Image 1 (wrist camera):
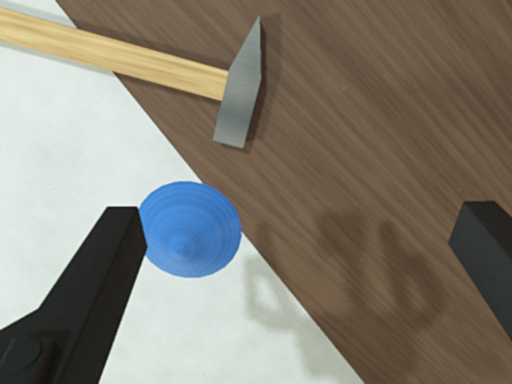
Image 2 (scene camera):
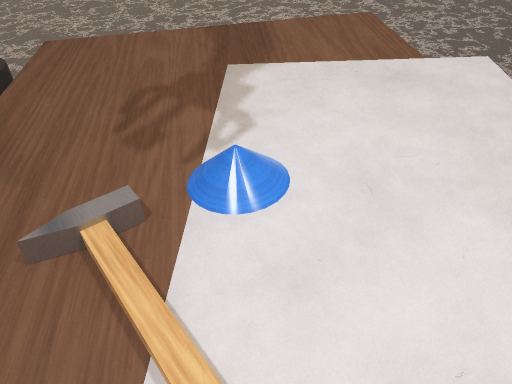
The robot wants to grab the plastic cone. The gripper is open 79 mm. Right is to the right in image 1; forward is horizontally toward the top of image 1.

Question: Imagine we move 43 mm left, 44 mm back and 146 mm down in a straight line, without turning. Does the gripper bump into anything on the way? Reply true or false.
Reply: false
